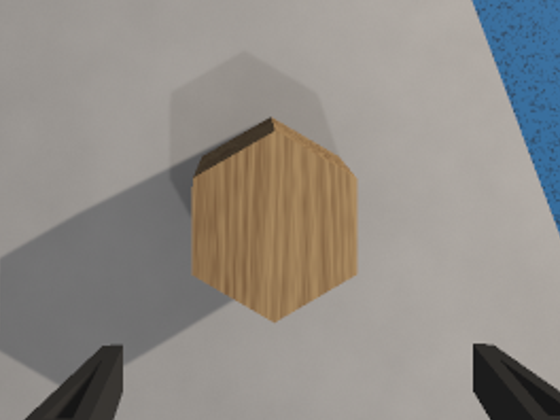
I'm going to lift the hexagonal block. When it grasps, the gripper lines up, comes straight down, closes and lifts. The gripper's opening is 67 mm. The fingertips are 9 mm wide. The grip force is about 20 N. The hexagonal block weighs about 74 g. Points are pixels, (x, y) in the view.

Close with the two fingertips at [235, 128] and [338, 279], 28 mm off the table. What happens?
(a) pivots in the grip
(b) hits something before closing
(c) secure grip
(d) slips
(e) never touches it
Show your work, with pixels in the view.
Way in: clear.
The fingers overlap it by 16 mm from their tips.
Width at the pads: 57 mm
Once gripped, the pads press on it about 5° from head-on.
Weight: about 74 g
Center of mass: [272, 210], 6 mm horizontally from the middle of where it's gripped
The pads can hold that.
Answer: c
